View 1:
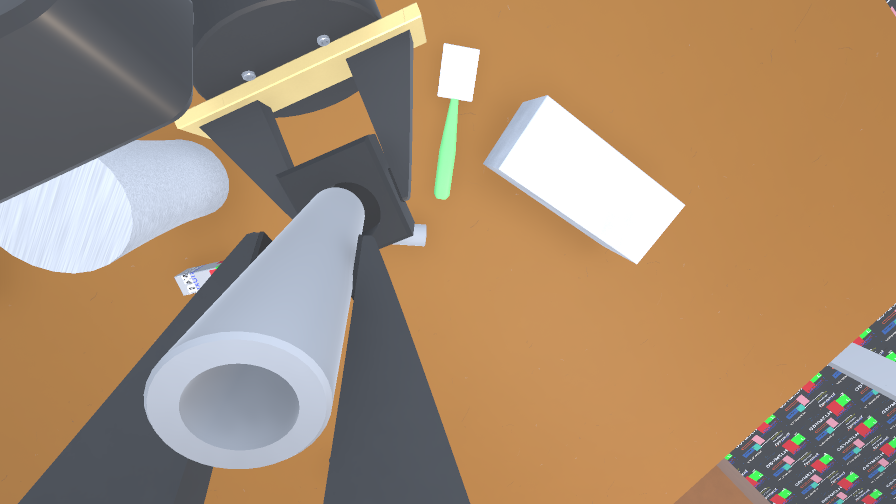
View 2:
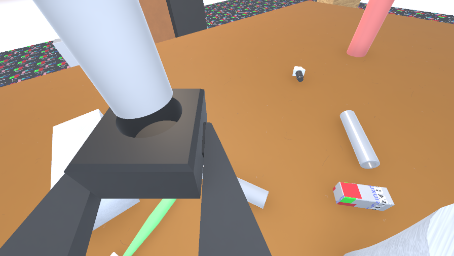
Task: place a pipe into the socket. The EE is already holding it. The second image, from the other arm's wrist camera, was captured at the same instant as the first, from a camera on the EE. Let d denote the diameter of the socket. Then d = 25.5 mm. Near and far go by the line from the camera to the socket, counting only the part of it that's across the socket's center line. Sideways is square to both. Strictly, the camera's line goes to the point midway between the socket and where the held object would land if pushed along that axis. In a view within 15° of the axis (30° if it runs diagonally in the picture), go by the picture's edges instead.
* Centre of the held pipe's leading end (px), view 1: (337, 214)
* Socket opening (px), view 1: (349, 213)
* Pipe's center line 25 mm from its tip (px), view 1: (327, 233)
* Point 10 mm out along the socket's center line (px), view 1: (343, 219)
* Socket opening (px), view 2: (150, 113)
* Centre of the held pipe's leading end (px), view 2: (144, 99)
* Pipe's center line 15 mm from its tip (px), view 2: (121, 57)
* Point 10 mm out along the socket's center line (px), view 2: (141, 92)
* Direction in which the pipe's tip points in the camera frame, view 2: [0.12, 0.72, 0.69]
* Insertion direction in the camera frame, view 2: [0.00, 0.69, 0.72]
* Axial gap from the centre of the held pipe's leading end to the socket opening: 9.1 mm
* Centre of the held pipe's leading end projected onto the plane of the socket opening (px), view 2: (151, 118)
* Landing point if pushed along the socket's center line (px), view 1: (342, 208)
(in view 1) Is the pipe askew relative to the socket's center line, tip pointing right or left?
Left
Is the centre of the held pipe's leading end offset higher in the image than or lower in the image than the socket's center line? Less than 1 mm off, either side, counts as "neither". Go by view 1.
Higher
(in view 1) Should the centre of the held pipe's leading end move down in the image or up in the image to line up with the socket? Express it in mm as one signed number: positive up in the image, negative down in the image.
-2.0
